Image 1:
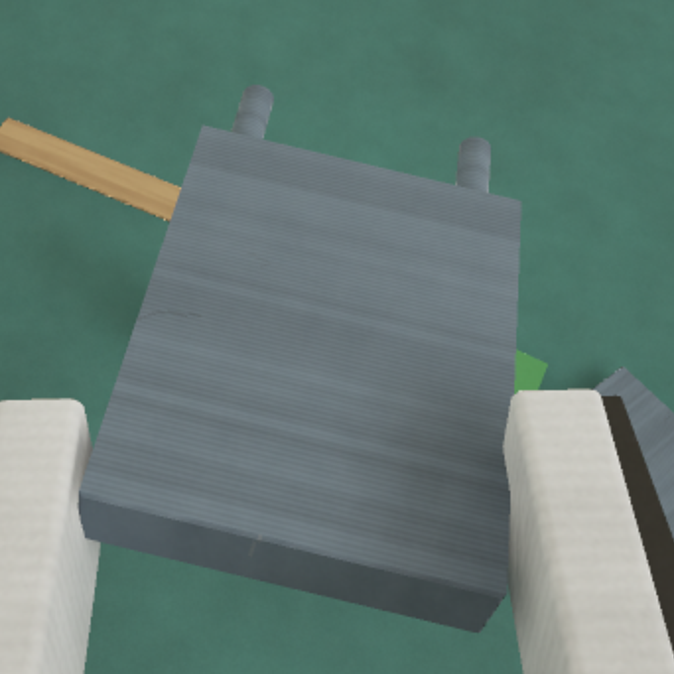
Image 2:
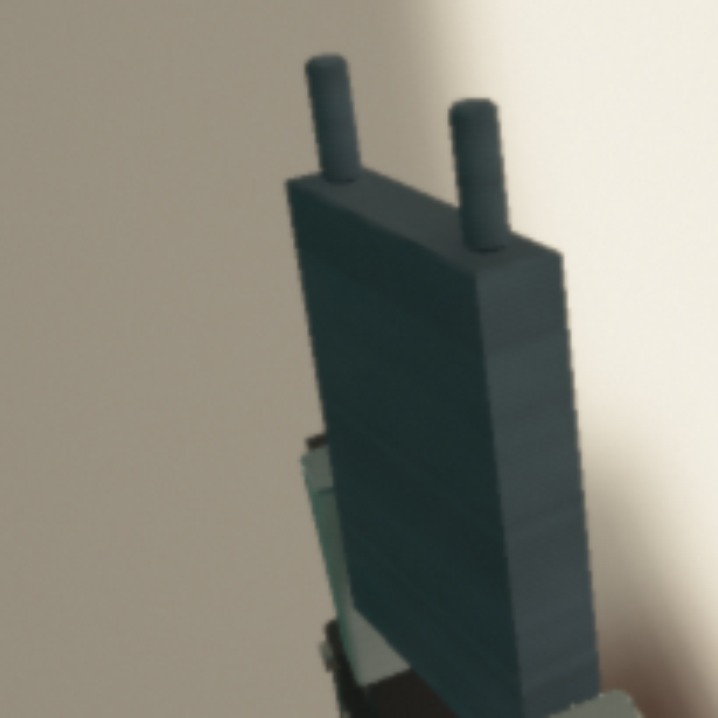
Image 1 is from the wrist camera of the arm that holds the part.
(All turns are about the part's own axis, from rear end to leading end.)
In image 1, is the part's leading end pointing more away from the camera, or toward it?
away
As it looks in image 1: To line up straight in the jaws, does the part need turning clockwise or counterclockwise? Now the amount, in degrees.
counterclockwise, 10.5 degrees
